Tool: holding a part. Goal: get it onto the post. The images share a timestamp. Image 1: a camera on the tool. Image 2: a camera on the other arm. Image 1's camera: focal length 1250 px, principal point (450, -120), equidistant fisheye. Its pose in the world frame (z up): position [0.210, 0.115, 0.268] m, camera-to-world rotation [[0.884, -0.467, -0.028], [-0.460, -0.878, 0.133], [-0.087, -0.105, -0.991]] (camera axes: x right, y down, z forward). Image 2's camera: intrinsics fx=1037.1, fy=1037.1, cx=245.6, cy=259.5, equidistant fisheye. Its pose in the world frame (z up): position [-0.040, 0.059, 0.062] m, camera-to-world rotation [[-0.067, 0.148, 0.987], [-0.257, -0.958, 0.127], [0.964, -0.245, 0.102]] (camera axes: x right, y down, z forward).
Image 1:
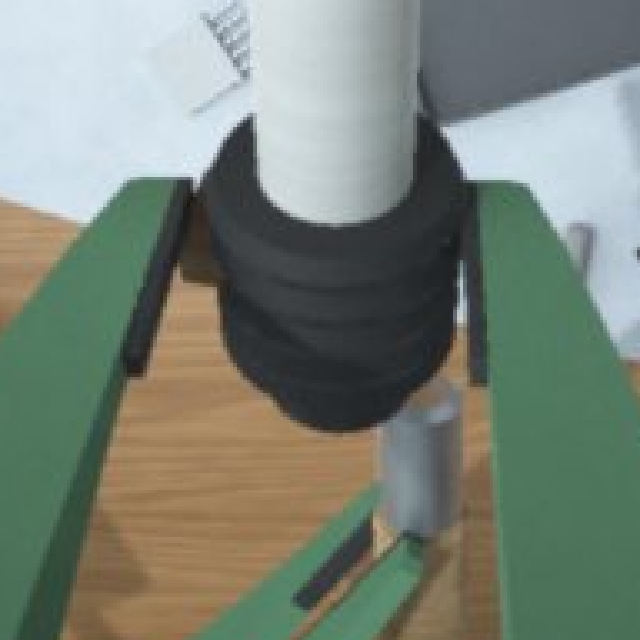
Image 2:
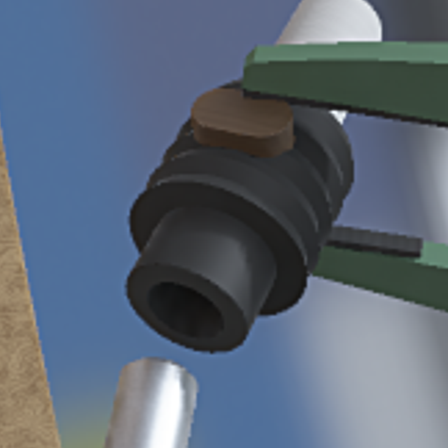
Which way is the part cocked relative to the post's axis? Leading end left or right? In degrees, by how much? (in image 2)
14 degrees left
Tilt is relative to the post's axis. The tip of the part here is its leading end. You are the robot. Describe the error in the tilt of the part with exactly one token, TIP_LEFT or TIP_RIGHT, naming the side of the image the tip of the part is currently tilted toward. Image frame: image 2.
TIP_LEFT
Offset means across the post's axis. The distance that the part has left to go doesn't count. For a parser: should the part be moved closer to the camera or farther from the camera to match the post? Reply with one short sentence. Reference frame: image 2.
It should be moved farther from the camera.
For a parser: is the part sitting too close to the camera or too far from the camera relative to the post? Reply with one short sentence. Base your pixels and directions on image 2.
It is too close to the camera.
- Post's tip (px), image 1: (420, 388)
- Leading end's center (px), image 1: (339, 374)
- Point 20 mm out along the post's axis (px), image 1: (419, 295)
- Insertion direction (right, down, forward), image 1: [-0.01, 0.96, 0.29]
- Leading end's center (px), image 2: (184, 311)
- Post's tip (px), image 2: (160, 372)
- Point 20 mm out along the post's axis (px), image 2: (178, 288)
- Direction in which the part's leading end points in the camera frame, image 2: [-0.36, 0.72, -0.60]
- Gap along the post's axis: 6.1 mm
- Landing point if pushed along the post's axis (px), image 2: (179, 338)
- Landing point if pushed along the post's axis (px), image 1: (341, 402)
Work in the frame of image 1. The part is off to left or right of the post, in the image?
Left
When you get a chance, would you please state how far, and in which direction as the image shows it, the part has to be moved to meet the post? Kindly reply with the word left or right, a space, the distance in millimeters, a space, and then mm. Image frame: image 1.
right 13.4 mm
